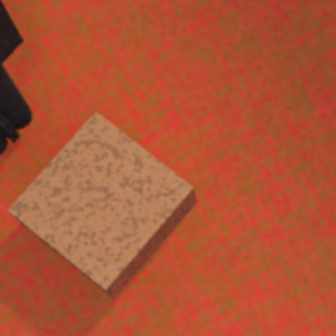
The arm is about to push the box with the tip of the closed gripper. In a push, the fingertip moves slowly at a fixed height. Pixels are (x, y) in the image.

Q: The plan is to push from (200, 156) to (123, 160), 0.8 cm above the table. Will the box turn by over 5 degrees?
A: Yes
